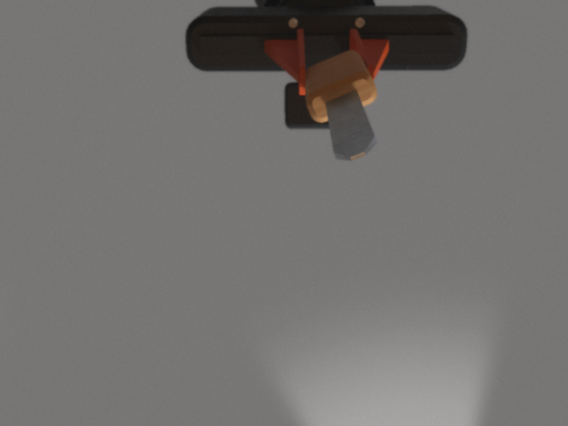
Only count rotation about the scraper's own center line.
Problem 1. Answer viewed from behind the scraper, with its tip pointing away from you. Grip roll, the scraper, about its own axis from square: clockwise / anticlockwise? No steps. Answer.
Clockwise

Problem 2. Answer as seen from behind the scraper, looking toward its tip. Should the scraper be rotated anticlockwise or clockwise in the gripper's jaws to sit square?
Anticlockwise
